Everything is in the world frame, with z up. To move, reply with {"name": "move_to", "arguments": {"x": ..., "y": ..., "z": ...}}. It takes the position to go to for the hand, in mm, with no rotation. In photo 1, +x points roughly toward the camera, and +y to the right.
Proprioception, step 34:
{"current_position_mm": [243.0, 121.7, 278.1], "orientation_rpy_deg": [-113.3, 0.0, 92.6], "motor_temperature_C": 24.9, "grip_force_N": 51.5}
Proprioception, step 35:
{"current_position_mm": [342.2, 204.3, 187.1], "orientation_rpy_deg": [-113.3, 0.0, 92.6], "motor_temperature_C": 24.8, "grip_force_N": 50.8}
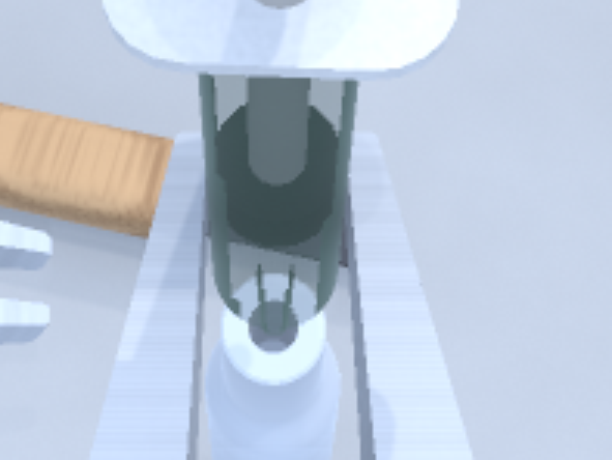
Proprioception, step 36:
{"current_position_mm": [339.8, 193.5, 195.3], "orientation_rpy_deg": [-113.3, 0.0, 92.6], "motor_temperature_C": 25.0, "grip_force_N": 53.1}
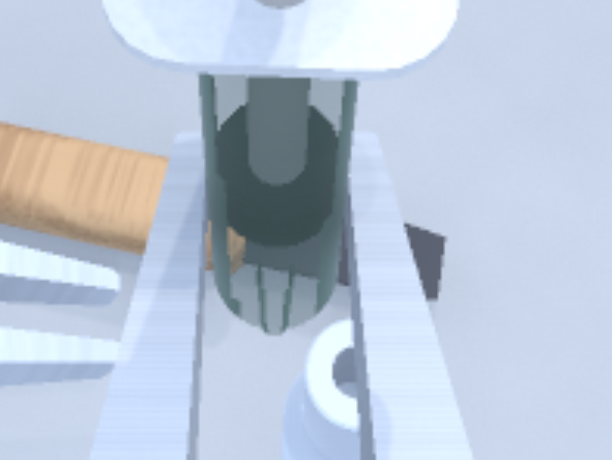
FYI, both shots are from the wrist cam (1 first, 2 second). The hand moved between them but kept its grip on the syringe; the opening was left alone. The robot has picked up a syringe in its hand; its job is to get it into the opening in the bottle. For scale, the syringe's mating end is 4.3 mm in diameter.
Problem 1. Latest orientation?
[-113.3, 0.0, 92.6]

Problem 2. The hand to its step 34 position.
{"name": "move_to", "arguments": {"x": 243.0, "y": 121.7, "z": 278.1}}

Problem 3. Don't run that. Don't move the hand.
{"name": "move_to", "arguments": {"x": 339.8, "y": 193.5, "z": 195.3}}
